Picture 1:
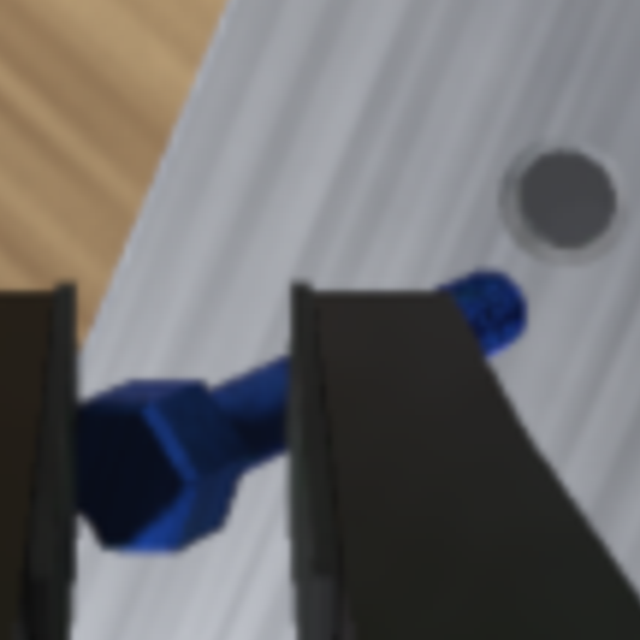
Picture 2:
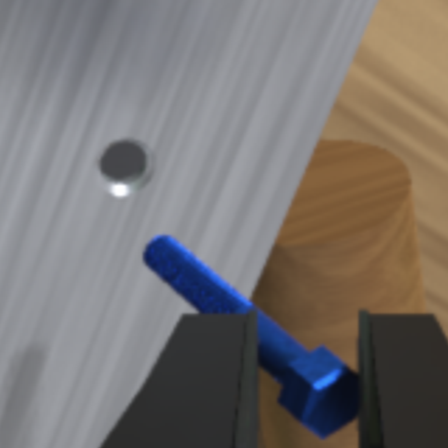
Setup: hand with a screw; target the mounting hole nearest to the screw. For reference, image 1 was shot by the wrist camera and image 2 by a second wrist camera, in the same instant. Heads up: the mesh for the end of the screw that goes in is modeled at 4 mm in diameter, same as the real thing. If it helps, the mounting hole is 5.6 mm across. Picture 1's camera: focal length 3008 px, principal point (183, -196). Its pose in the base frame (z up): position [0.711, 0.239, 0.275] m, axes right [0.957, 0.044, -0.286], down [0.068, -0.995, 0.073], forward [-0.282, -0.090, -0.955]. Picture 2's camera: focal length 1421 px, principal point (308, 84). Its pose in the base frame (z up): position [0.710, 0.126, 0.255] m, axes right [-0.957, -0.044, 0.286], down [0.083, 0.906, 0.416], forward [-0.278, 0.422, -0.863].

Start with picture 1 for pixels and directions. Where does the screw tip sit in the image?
(494, 307)
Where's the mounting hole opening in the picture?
(563, 202)
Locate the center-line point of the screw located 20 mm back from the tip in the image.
(268, 411)
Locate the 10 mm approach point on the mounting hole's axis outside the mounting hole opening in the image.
(531, 241)
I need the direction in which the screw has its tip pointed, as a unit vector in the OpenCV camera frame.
[0.57, -0.09, 0.82]
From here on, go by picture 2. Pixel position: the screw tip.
(159, 251)
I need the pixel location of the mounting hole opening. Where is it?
(124, 166)
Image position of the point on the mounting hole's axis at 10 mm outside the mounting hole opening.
(140, 210)
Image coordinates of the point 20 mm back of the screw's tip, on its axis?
(267, 344)
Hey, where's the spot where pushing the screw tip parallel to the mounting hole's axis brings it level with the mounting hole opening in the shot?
(124, 158)
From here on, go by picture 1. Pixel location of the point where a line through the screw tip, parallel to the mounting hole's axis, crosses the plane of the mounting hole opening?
(563, 221)
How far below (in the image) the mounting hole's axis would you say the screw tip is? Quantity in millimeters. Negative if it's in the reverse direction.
+1
